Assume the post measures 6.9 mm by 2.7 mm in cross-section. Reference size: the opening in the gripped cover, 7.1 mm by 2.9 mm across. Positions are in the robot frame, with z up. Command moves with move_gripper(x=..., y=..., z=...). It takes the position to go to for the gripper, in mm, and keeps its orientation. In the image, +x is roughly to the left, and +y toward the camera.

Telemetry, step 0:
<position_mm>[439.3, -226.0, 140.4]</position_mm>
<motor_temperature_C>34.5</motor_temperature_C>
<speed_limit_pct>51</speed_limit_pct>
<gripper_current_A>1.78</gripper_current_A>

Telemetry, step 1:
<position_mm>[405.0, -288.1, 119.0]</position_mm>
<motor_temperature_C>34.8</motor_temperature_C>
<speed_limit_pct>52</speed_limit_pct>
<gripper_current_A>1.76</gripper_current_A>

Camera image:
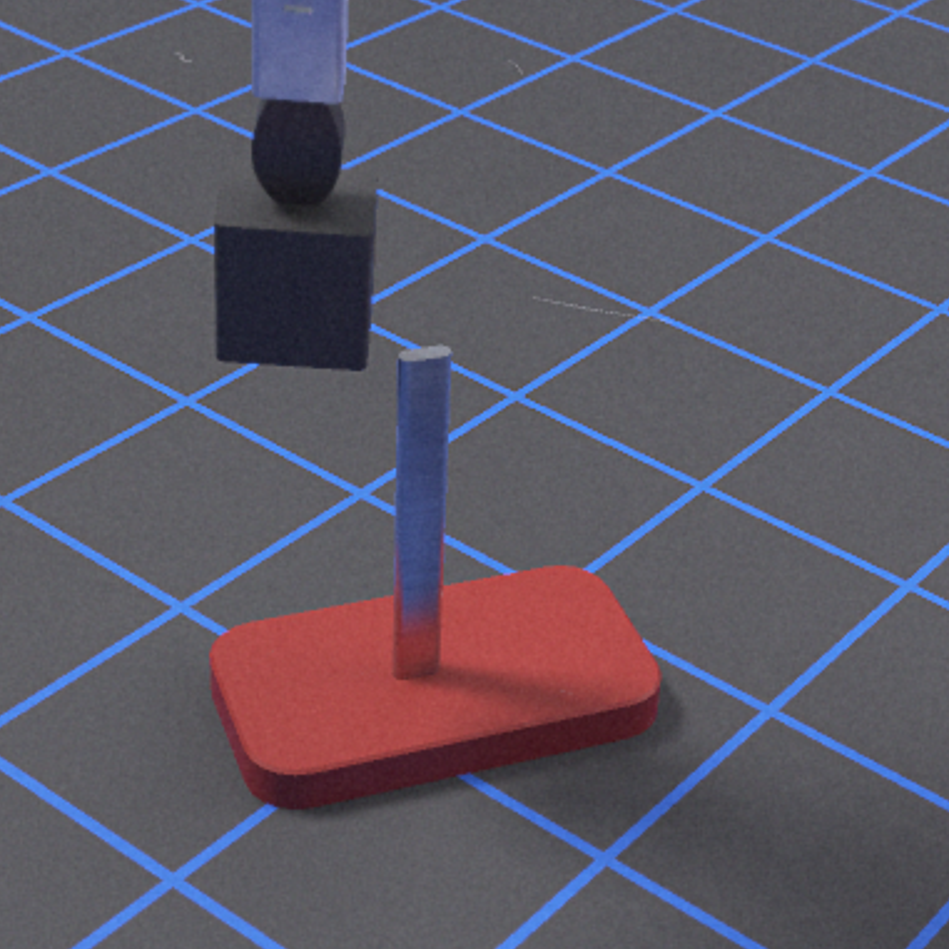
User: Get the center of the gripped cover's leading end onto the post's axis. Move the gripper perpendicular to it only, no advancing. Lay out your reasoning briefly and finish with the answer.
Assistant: Now at [405.0, -288.1, 119.0]
Move by [-16.3, -4.4, 0.0]
x: 405.0 - 16.3 = 388.7
y: -288.1 - 4.4 = -292.5
z: 119.0 + 0.0 = 119.0
Final answer: move_gripper(x=388.7, y=-292.5, z=119.0)
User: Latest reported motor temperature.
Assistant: 34.8 C
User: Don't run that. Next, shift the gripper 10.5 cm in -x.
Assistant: move_gripper(x=300.0, y=-288.1, z=119.0)
